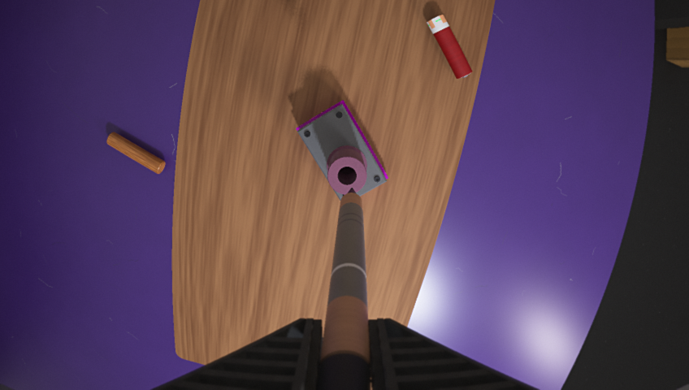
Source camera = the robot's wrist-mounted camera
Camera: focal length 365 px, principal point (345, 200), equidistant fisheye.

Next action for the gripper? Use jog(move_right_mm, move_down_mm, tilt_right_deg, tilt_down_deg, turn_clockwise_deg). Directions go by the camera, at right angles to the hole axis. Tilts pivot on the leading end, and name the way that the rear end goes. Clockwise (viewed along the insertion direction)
jog(-2.4, 1.8, 2, -1, 0)
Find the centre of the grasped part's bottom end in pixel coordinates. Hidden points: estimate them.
(351, 188)
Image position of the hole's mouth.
(347, 175)
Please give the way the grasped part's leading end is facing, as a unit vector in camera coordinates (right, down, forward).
[0.03, -0.32, 0.95]
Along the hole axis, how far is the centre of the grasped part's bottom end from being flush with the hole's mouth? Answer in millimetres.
Hard to tell from nearly end-on: roughly 21 to 46 mm. A side view would settle it.
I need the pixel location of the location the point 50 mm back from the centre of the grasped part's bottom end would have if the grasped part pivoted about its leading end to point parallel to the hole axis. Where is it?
(354, 221)
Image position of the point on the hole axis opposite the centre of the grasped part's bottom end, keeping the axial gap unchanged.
(347, 191)
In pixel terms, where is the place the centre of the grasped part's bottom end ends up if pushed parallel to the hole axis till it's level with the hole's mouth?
(350, 173)
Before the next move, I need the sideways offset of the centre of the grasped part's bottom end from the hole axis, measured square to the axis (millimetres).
3.0 mm
